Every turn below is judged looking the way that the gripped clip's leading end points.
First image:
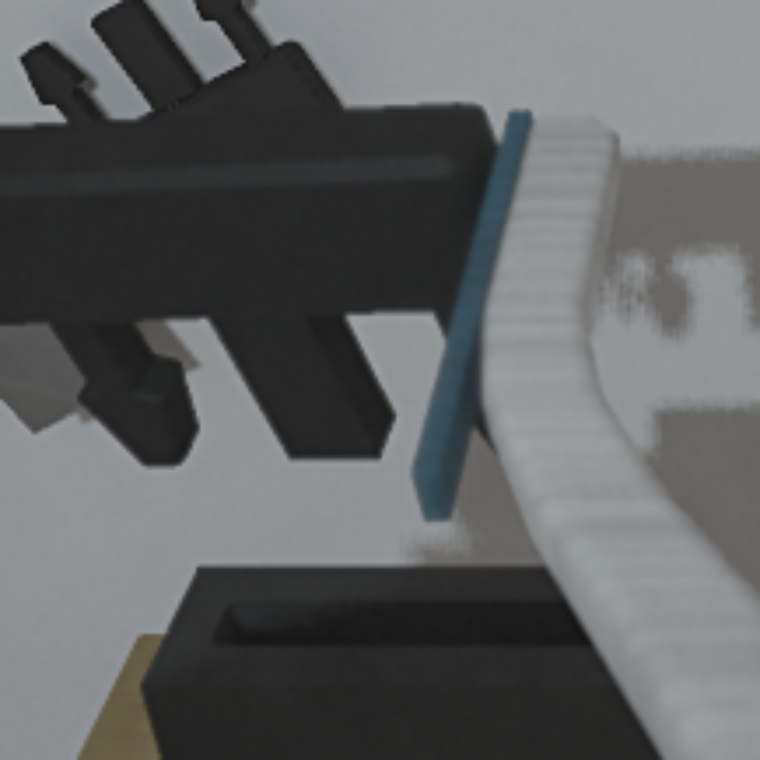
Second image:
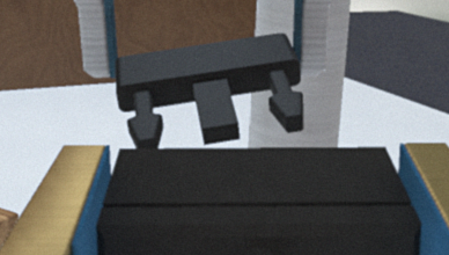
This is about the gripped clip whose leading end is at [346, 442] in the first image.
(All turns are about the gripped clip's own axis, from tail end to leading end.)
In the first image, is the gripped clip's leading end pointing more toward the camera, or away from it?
Away
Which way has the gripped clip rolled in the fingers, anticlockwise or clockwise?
Clockwise
